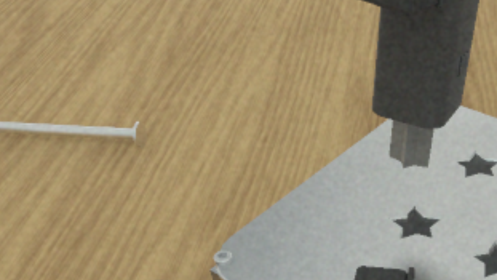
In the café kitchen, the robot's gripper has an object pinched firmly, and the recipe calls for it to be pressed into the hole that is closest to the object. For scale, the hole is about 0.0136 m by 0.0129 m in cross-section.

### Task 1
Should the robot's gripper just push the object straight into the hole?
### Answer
Not yet. Tilt the object's upper end 6° left and 6° to the near side, pivoting on its leading end. Roll it 14° clockwise, as seen from its upper end. Shift the object 2 mm right and 1 mm to the near side. Then guide it straight in.
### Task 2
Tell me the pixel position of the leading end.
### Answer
[410, 159]
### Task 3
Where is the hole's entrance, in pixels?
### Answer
[416, 223]
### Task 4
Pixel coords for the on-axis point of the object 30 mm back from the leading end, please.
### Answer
[425, 44]
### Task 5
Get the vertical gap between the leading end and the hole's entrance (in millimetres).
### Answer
20 mm
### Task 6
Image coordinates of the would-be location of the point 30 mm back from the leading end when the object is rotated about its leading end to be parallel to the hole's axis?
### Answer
[411, 48]
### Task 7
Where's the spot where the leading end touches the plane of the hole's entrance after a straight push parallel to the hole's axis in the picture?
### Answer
[410, 220]
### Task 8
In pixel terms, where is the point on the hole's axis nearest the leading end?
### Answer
[417, 162]
